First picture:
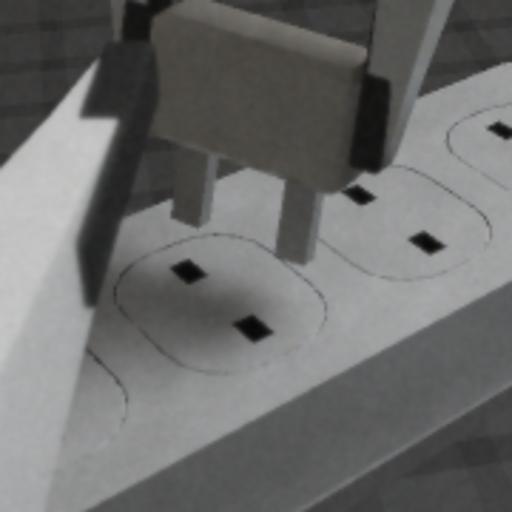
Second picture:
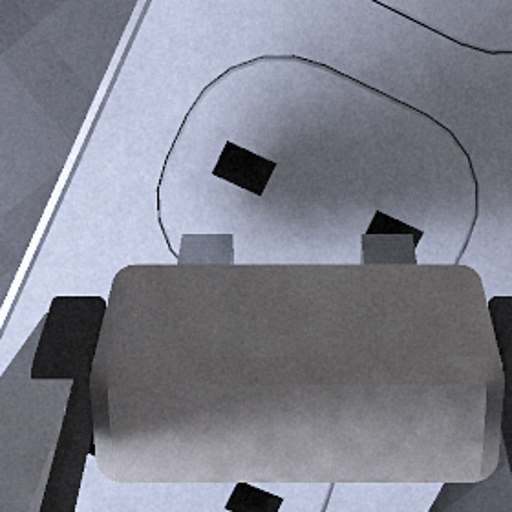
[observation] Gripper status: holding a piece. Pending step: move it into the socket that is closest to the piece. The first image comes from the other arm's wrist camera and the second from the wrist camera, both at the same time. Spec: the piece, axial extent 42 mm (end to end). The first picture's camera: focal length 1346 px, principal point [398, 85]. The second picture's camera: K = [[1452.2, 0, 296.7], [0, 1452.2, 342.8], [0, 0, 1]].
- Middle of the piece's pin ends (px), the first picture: [241, 240]
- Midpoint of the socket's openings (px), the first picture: [219, 299]
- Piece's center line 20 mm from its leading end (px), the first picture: [254, 143]
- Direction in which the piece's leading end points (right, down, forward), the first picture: [-0.17, 0.91, 0.37]
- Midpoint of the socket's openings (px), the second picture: [319, 203]
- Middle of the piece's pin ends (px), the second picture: [297, 247]
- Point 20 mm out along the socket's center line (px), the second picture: [334, 243]
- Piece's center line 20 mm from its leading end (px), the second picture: [297, 325]
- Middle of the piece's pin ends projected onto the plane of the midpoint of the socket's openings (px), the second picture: [289, 219]
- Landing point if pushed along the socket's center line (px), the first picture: [243, 298]

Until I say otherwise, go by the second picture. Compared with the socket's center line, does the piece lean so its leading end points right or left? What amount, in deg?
4.2 degrees right

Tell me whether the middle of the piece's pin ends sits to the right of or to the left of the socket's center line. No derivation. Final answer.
Left

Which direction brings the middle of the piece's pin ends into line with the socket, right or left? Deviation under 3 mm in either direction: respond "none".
Right

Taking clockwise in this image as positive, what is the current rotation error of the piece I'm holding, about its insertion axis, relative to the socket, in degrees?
-26.4°

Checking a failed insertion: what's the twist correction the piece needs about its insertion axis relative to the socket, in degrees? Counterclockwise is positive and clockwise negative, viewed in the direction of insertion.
-26.4°

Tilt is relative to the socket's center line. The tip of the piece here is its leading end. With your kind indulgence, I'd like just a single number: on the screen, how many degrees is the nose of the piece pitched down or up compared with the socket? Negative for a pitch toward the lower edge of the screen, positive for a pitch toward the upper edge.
+10.1°

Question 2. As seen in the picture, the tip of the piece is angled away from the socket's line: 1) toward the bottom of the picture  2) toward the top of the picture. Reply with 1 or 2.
2

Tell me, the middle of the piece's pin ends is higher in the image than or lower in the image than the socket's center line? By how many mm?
2.1 mm lower
